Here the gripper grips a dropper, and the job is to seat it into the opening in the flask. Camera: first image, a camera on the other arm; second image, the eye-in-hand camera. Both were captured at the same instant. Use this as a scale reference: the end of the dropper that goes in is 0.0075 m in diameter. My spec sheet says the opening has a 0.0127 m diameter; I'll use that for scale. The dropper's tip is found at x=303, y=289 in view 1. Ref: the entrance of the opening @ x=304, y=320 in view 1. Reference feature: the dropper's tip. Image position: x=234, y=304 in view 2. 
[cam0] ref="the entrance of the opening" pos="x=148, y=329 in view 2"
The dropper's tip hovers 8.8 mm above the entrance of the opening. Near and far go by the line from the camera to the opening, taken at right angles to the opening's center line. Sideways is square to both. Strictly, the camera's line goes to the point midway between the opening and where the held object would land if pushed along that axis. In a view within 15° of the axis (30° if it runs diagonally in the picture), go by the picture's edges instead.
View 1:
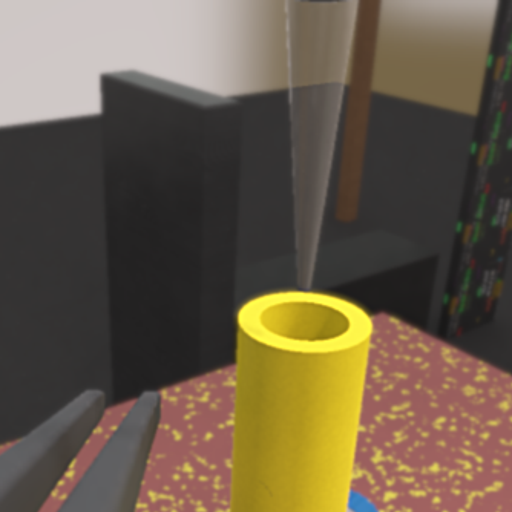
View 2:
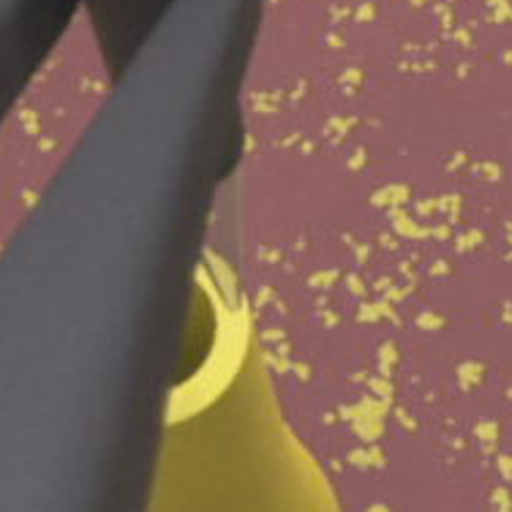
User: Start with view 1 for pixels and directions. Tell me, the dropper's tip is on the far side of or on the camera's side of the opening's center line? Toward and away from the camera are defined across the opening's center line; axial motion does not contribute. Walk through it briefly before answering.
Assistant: View 1: tip at x=303, y=289, opening at x=304, y=320
View 2: tip at x=234, y=304, opening at x=148, y=329
Let g be the gap along the axis, d the offset away from view 1's camera, and s the offset to the right in view 1
s ≈ -0.5 mm
In view 1 it looks 3.9 mm out along the axis: 0.9 g + 0.44 d = 3.9
In view 2 it looks 7.7 mm across the axis (right is positive): -0.87 d + 0.49 s = 7.7
Solving: g = 8.8 mm, d = -9.1 mm
So: camera's side

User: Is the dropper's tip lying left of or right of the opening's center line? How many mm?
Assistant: 0.5 mm left
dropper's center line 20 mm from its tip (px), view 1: x=313, y=128
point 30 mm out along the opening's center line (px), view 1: x=324, y=99
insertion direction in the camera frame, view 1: [-0.02, 0.87, 0.50]
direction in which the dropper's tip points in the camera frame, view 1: [0.01, 0.86, 0.52]
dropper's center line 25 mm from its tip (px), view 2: x=203, y=190
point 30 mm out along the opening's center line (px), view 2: x=91, y=190
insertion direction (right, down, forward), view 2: [0.07, 0.54, 0.84]
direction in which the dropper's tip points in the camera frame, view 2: [0.05, 0.52, 0.86]
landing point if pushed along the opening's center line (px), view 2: x=245, y=341
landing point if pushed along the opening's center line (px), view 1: x=298, y=350

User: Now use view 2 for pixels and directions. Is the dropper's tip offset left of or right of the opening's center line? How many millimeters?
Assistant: 7.9 mm right
